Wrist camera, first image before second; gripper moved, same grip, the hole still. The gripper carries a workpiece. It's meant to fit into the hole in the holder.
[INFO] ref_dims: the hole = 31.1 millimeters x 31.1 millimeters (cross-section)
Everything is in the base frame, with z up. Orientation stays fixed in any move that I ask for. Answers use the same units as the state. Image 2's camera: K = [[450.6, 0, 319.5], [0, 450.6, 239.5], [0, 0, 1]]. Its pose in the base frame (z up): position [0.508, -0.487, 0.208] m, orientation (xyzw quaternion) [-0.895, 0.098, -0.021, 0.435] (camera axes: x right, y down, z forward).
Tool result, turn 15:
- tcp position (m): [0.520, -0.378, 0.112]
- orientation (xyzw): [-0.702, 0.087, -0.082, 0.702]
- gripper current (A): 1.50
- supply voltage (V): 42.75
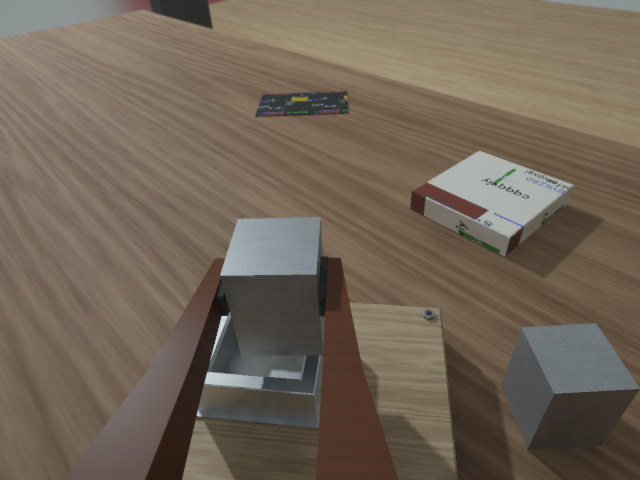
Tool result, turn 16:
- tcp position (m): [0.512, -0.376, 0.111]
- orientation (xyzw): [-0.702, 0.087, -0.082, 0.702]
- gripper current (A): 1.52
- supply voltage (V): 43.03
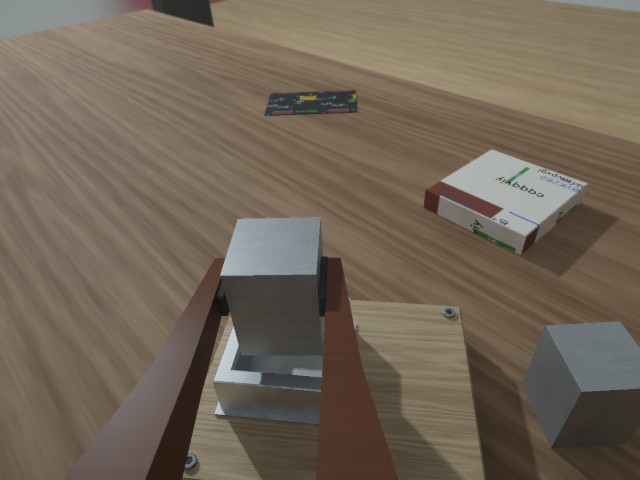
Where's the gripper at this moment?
[0.512, -0.376, 0.111]
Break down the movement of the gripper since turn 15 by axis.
[-0.008, 0.002, -0.001]
